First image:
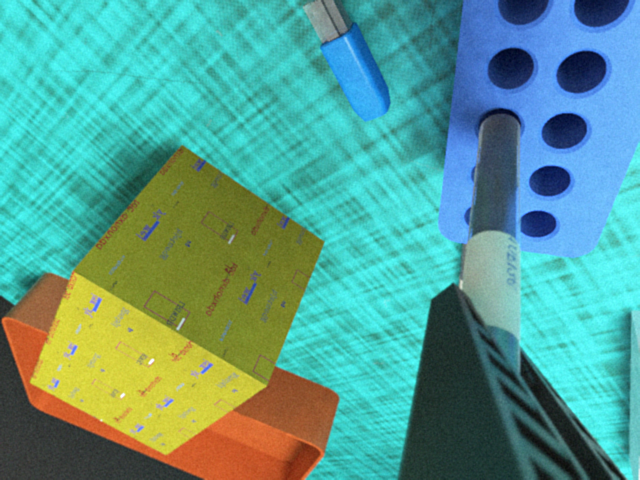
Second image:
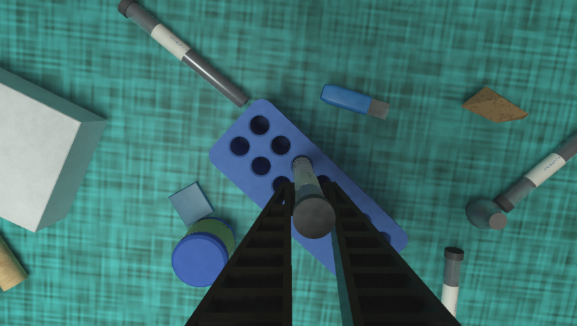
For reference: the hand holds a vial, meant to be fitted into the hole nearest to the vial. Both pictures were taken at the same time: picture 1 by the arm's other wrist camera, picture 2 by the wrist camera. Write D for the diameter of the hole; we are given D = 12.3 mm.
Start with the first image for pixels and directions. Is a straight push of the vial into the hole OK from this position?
Yes. It's lined up and straight, so slide it straight in.
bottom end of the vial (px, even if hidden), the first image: [499, 129]
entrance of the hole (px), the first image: [499, 128]
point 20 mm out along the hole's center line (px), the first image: [497, 165]
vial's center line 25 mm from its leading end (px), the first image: [497, 177]
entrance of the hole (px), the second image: [301, 165]
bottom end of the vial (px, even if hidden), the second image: [301, 165]
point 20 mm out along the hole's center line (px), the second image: [303, 170]
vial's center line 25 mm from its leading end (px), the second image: [303, 173]
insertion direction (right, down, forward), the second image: [0.00, -0.15, 0.99]
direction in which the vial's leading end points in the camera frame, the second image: [0.00, -0.15, 0.99]
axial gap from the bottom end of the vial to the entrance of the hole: 1.1 mm
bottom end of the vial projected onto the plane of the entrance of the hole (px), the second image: [301, 165]
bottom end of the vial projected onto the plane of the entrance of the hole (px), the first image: [499, 127]
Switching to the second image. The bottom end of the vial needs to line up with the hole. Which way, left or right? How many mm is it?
0.0 mm
